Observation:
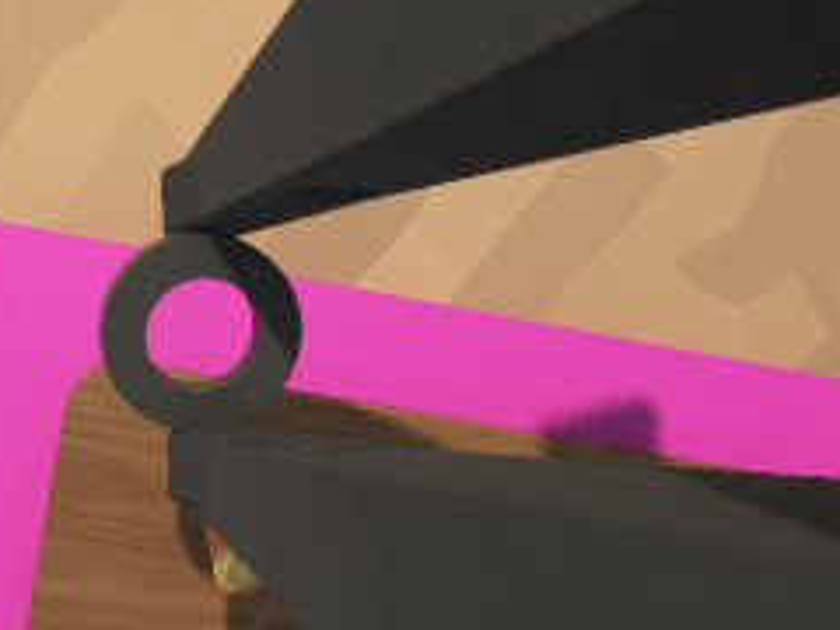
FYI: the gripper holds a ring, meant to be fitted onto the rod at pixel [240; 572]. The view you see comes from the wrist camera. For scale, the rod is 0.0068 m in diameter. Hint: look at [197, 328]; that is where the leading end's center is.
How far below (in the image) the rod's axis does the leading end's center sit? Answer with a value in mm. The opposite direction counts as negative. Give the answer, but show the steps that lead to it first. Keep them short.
Leading end at [197, 328], rod at [240, 572]
Gap along the axis ≈ 5.7 mm
Pushed straight on, it lands at [195, 325]
Its miss has a component of 247.9 px up in the image
Scale that way ≈ 7.56 px/mm
Offset = 247.9 / 7.56 = 32.8 mm
=> -32.8

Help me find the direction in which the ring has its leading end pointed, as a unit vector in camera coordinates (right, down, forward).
[-0.23, -0.25, 0.94]

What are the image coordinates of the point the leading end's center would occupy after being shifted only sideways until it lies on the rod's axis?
[244, 585]

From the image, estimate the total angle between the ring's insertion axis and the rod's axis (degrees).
12
